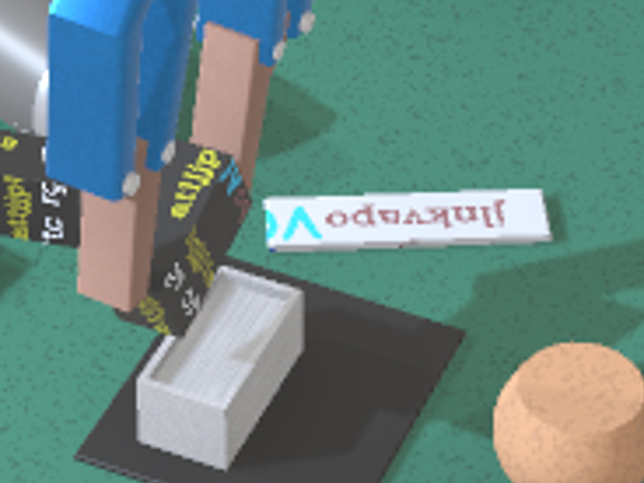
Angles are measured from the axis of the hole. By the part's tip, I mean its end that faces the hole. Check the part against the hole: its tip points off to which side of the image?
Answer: Right

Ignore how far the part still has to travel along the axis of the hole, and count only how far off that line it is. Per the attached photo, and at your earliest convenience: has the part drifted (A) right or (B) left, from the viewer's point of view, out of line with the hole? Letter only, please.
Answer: B

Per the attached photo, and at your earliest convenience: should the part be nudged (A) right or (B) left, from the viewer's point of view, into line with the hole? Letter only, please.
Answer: A

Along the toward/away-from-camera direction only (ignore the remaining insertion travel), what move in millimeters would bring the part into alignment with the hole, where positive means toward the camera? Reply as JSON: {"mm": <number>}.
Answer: {"mm": 4}

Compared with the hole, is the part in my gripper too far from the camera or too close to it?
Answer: It's too far from the camera.

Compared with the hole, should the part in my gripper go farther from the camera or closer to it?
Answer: It should go closer to the camera.

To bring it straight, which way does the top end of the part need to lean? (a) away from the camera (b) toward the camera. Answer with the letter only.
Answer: a

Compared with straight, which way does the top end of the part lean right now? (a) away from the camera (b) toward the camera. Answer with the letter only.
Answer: b
